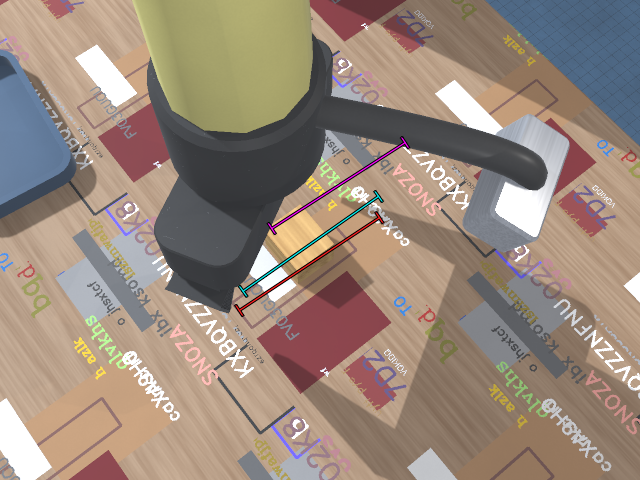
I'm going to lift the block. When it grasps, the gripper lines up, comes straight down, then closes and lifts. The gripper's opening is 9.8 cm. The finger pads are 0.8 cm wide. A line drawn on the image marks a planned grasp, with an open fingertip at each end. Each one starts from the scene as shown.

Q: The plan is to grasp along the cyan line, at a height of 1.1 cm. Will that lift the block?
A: Yes

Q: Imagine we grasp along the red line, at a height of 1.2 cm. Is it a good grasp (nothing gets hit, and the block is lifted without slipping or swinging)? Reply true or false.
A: true
